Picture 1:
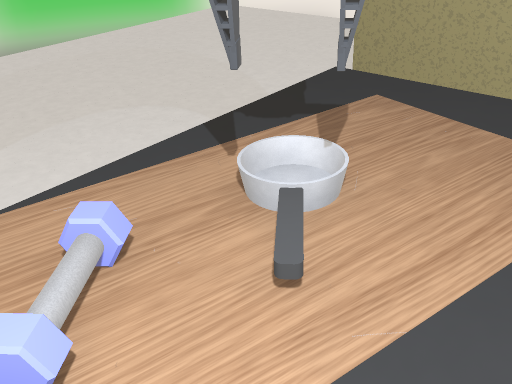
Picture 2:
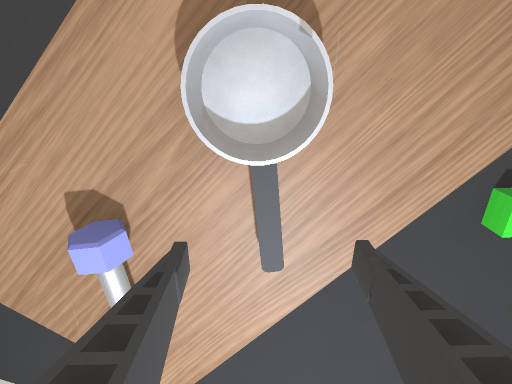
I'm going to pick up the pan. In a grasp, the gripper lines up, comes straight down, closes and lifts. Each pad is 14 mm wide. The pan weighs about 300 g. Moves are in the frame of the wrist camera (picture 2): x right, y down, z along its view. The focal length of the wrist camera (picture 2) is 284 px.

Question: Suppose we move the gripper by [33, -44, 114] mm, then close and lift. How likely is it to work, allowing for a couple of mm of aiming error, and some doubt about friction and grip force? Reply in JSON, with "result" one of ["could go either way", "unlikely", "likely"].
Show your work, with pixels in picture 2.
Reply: Open fingertips: [257, 175] and [345, 175]
Their height above the table: 22 mm
Way in: a finger hits the pan at [257, 170].
Answer: {"result": "unlikely"}
